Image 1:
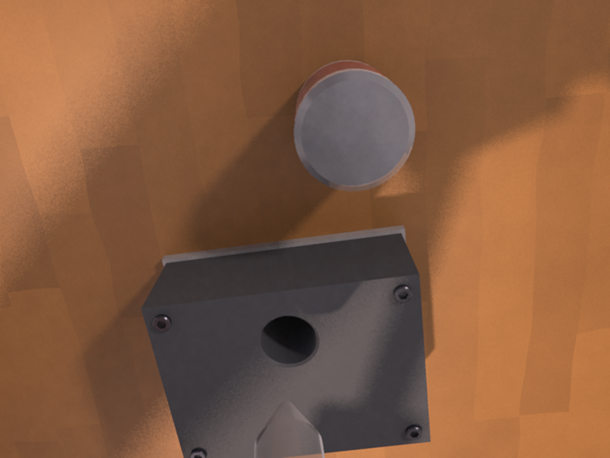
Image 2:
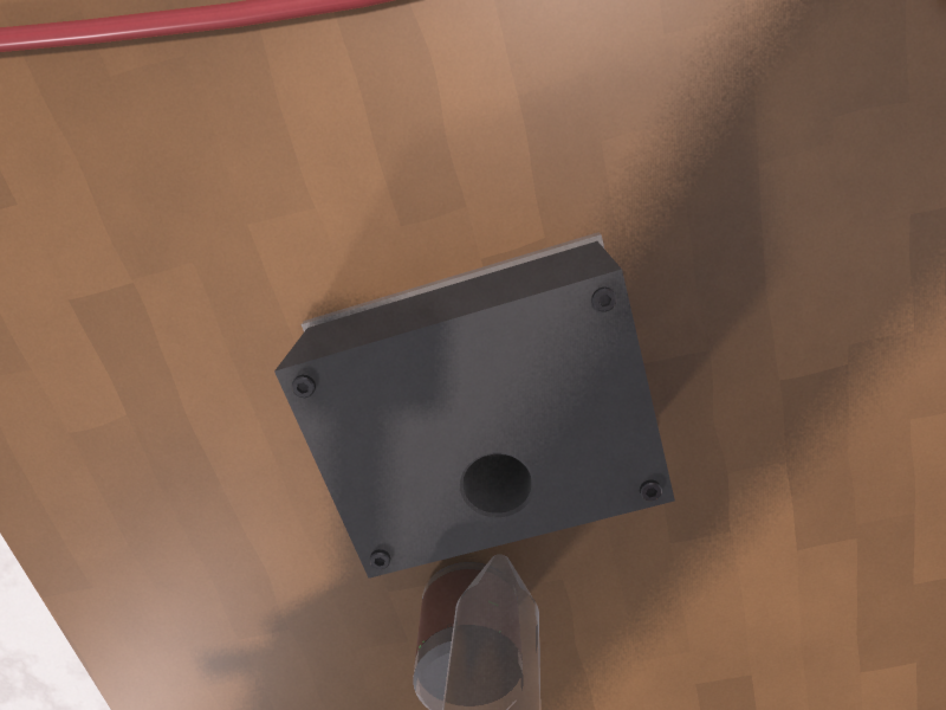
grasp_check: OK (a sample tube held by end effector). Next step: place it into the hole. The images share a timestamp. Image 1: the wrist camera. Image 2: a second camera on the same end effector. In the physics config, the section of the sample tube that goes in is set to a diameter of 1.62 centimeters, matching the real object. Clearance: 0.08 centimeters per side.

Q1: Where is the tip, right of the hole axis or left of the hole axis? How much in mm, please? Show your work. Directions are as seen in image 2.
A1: Tip at (500, 561), hole at (497, 485)
Gap along the axis ≈ 30.3 mm
Pushed straight in, it lands at (496, 484)
Its miss has a component of 0.8 px left
Scale that way ≈ 3.89 px/mm
Offset = 0.8 / 3.89 = 0.2 mm
So: Left, 0.2 mm

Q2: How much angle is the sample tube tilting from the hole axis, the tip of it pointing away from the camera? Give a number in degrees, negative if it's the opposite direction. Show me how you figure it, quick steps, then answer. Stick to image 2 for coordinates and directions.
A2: If it were straight, the sample tube would be seen about 39° from end-on
It's seen about 42° from end-on
Its tail end leans 42 - 39 = 3° farther from the camera, so its tip points closer to the camera
So: -3

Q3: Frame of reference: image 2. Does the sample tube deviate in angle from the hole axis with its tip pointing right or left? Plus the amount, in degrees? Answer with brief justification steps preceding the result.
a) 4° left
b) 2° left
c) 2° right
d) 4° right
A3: Tip at (500, 561)
30 mm back along its center line: (493, 682)
If it were straight, that would be at (505, 676)
The difference has a component of 12.6 px left
At about 5.82 px/mm, that's 12.6 / 5.82 = 2.2 mm
Its tail end leans asin(2.2 / 30) = 4° that way, so its tip points right
So: d

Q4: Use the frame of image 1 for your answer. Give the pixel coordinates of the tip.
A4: (285, 407)

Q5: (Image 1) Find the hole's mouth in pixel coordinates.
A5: (288, 341)

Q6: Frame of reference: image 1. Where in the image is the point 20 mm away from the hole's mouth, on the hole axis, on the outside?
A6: (286, 382)

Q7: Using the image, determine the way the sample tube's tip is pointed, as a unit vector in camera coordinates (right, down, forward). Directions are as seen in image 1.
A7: [-0.08, -0.33, 0.94]

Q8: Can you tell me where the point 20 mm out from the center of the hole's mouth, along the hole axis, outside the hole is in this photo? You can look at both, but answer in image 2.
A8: (499, 533)

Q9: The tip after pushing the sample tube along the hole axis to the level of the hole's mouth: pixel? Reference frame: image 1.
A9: (289, 342)
